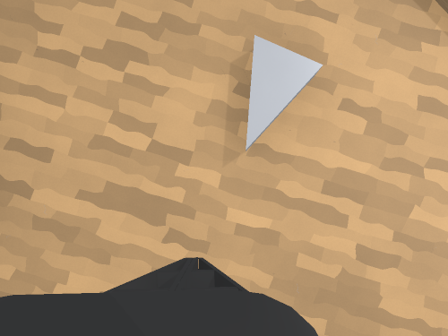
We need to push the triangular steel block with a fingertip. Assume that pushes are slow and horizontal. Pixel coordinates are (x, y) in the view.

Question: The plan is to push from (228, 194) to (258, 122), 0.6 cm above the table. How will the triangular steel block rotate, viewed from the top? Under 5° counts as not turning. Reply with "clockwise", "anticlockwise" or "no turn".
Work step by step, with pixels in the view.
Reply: In the view, it goes mostly up.
The center of mass is at (273, 87).
The push's line passes through the center of mass.
Pushing up, through the center of mass, slides it with almost no turn.
Answer: no turn
